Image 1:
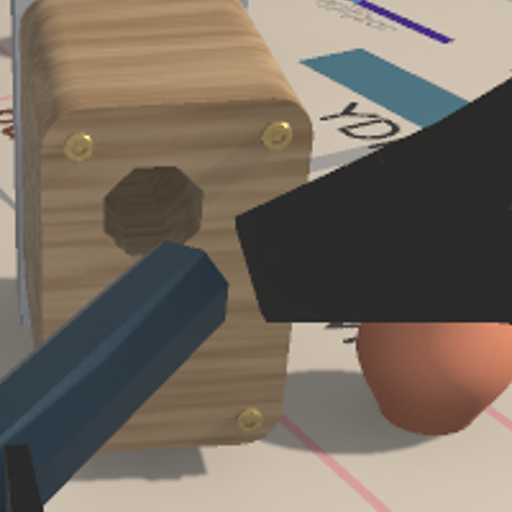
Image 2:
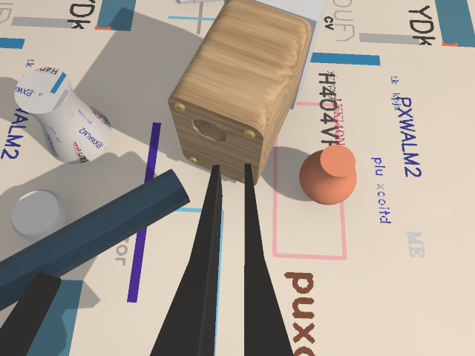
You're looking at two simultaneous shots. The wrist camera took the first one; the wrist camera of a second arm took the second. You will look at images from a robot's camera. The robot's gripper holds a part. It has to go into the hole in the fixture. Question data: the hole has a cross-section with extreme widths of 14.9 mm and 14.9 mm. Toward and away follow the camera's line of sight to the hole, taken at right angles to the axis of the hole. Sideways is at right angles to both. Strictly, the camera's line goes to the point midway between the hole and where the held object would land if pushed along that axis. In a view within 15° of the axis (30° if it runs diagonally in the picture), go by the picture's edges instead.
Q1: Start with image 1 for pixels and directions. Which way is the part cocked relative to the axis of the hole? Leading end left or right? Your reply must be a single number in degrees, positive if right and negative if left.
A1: 32
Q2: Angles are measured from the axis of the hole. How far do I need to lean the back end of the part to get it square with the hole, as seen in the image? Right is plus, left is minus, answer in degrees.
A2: 32°
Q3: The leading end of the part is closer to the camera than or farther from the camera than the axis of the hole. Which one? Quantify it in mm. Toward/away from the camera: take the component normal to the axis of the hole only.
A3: closer, 1 mm
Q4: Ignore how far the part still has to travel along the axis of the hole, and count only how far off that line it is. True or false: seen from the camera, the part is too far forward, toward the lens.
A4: True
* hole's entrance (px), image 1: (152,213)
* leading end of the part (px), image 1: (180,290)
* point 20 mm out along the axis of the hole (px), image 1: (172,275)
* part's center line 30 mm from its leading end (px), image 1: (72,392)
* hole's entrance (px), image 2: (209,130)
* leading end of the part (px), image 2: (180,185)
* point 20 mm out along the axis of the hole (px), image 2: (187,172)
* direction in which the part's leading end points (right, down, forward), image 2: [0.84, -0.49, 0.23]
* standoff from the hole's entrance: 26 mm
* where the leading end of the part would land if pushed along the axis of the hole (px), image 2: (209,130)
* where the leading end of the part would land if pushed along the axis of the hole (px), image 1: (154,208)
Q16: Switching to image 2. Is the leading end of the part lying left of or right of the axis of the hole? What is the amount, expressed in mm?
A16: 0 mm
